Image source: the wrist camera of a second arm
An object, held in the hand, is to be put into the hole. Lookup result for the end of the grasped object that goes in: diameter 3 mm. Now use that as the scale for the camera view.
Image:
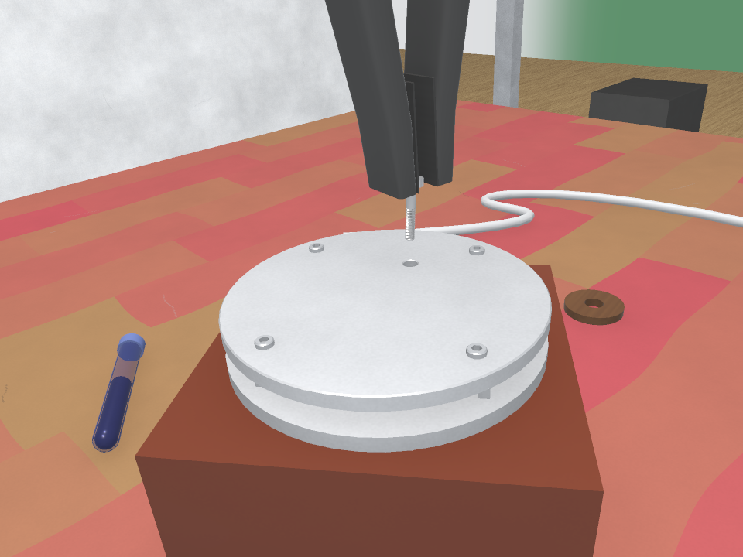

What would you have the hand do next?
Swing the object's tail end 3 degrees left and 3 degrees closer to the camera, pivoting on its leading end. Shift the object 1.2 mm closer to the camera. Then push it straight in.
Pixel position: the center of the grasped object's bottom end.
(409, 238)
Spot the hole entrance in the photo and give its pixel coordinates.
(410, 263)
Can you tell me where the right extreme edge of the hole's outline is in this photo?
(417, 263)
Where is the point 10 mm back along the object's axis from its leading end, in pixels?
(410, 207)
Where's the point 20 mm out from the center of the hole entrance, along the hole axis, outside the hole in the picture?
(408, 202)
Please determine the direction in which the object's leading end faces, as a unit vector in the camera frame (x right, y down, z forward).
[0.00, 0.90, 0.43]
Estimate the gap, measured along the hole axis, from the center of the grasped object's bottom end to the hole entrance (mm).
7.8 mm
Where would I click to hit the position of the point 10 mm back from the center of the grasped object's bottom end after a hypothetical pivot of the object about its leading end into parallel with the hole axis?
(408, 208)
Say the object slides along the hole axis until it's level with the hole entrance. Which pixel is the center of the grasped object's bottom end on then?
(410, 261)
